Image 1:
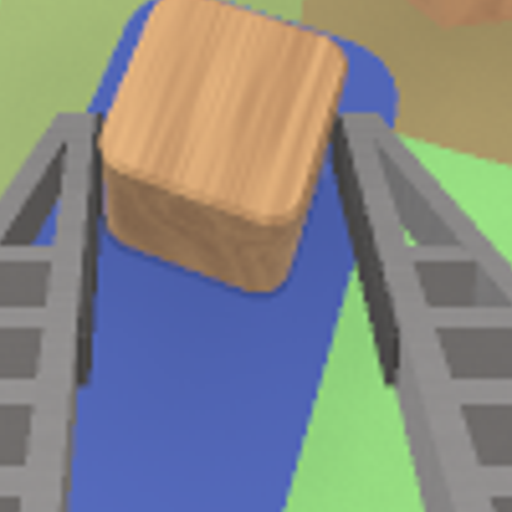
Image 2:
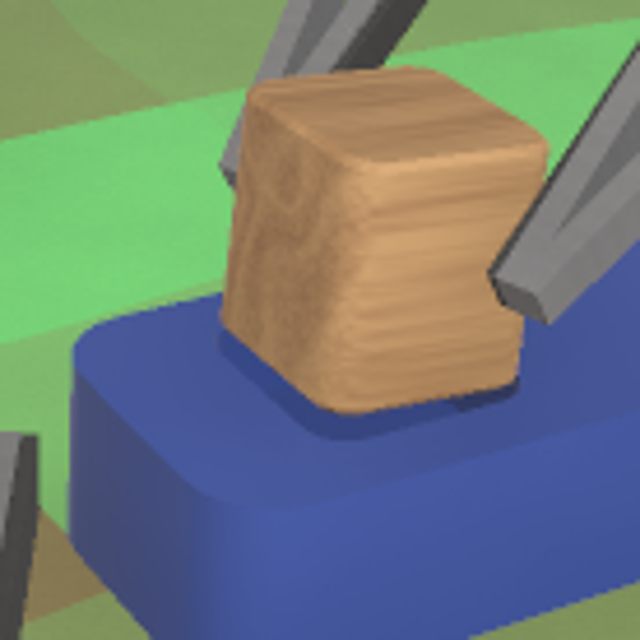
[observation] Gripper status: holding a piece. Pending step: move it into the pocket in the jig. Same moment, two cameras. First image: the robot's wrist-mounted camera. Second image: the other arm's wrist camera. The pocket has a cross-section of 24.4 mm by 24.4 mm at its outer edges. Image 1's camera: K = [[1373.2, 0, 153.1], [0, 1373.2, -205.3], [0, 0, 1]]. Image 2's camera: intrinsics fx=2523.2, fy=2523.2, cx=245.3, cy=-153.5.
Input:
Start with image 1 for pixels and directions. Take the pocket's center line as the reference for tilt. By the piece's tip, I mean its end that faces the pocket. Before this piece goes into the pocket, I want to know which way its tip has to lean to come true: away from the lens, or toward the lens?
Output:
Toward the lens

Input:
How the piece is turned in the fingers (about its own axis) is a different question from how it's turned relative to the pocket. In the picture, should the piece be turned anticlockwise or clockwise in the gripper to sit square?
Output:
anticlockwise

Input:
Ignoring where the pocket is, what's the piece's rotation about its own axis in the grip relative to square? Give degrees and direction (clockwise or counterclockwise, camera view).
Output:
21° clockwise

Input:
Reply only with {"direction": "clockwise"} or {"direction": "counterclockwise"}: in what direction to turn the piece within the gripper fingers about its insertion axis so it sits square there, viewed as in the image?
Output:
{"direction": "counterclockwise"}
